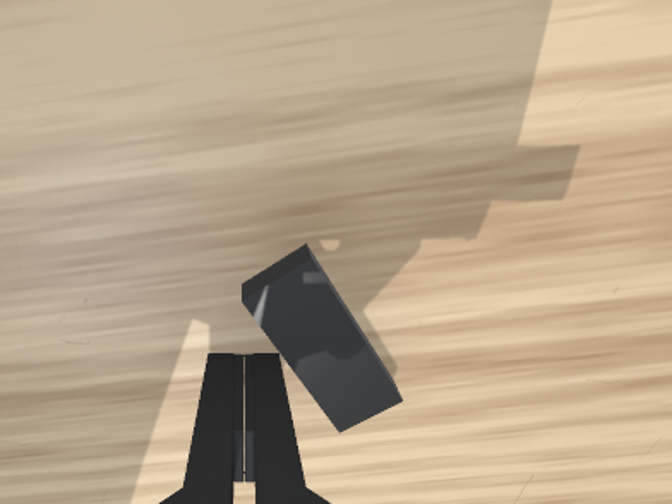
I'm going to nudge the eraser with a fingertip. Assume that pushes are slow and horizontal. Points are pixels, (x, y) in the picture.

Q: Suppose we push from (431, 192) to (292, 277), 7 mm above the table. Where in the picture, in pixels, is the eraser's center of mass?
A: (323, 343)

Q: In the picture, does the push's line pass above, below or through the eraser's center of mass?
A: Above it

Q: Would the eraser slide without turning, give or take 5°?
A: No
